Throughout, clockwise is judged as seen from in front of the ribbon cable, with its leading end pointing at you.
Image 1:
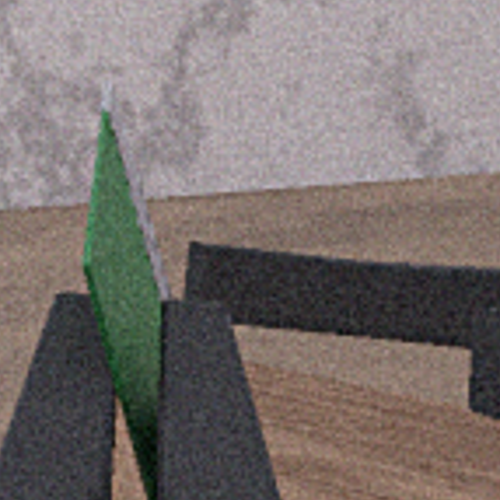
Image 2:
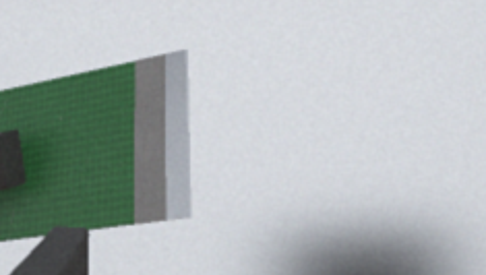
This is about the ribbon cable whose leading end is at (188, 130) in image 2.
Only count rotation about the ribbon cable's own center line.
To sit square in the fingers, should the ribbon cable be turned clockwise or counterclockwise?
Counterclockwise
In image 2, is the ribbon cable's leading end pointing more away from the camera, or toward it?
Toward
